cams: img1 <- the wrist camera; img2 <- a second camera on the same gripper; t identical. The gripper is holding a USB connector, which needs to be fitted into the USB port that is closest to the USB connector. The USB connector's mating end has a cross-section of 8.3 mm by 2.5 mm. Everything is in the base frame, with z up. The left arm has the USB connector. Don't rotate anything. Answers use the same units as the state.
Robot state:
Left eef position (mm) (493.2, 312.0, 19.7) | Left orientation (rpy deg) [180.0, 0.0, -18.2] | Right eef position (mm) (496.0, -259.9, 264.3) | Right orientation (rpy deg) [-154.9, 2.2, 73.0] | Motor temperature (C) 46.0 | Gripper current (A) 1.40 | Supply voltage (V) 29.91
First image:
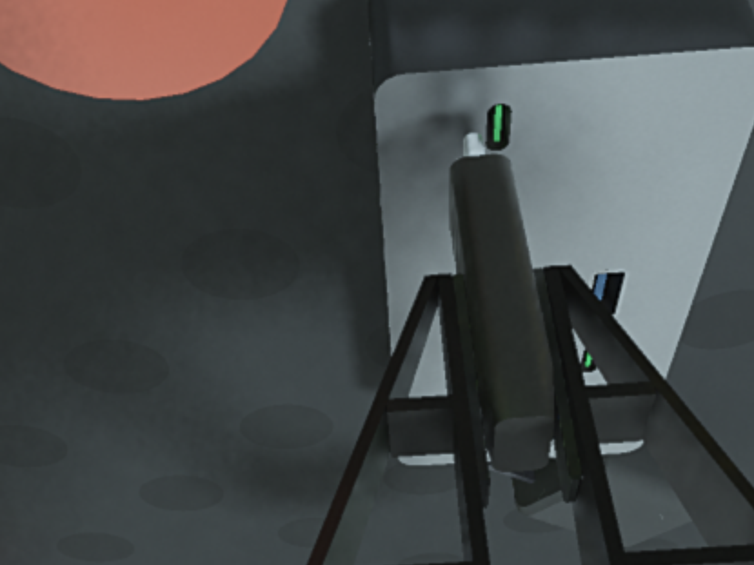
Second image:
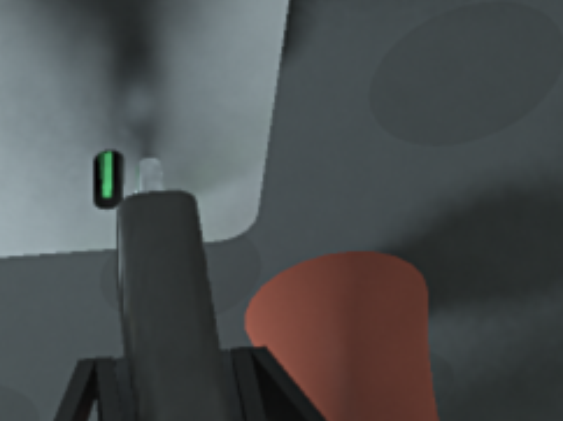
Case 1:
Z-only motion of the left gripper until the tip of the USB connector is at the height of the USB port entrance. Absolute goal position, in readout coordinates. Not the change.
(493.2, 312.0, 17.1)
